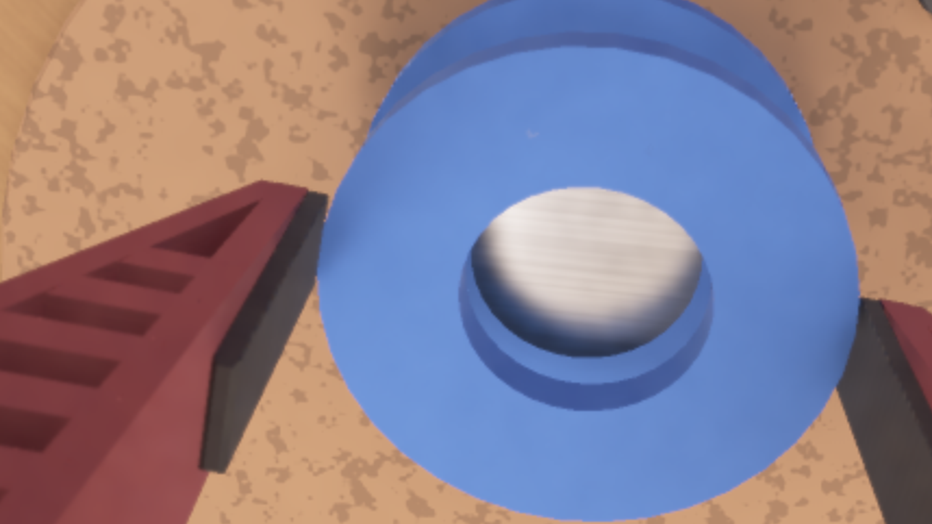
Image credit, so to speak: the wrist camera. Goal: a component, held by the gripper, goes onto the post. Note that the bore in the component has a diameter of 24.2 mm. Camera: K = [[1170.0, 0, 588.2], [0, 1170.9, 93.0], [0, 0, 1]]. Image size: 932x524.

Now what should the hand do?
It's lined up and straight, so slide it straight on.
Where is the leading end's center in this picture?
[588, 279]
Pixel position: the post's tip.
[586, 257]
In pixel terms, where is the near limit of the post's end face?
[591, 150]
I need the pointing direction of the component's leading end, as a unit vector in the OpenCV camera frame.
[0.05, -0.35, 0.93]
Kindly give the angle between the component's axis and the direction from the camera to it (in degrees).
30
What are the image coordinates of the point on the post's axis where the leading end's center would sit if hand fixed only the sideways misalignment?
[585, 278]
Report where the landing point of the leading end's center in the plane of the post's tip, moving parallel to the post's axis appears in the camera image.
[589, 258]
